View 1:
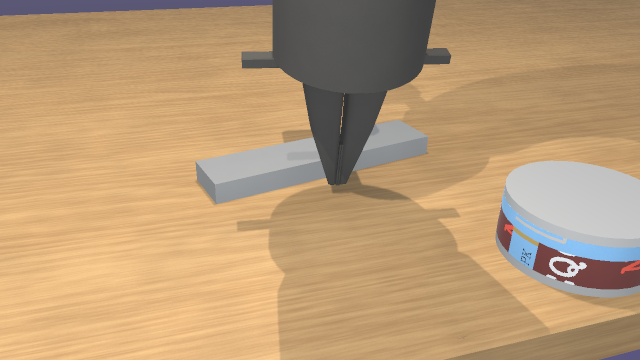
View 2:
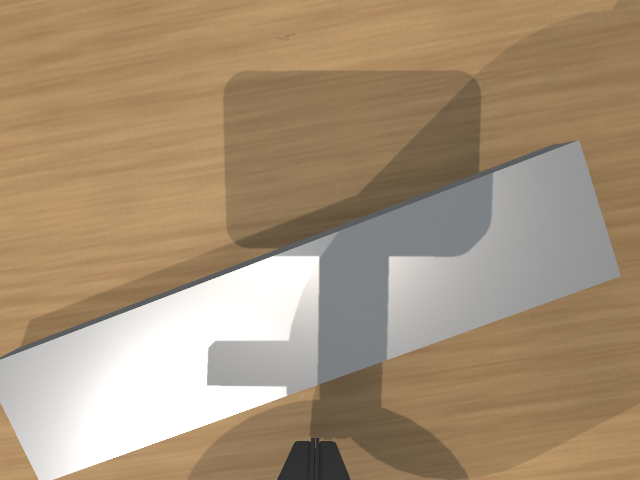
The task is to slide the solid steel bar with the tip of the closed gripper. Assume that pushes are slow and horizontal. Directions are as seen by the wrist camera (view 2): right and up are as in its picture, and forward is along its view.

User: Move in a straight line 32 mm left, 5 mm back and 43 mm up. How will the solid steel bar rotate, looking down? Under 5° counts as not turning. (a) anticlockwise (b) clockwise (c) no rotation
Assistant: b
